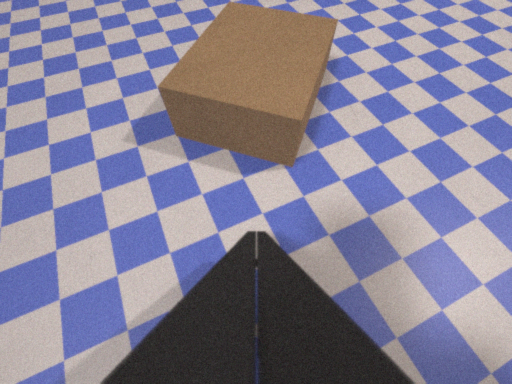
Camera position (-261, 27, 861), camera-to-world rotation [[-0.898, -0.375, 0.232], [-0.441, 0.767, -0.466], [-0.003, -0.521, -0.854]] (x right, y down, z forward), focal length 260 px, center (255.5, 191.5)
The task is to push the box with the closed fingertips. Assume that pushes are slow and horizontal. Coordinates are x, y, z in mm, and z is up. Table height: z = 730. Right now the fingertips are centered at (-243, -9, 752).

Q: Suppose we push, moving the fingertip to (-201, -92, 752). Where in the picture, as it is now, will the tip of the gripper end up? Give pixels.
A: (255, 101)

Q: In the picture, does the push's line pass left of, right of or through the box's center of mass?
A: Through it

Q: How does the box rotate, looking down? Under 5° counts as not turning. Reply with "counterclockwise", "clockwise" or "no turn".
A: no turn
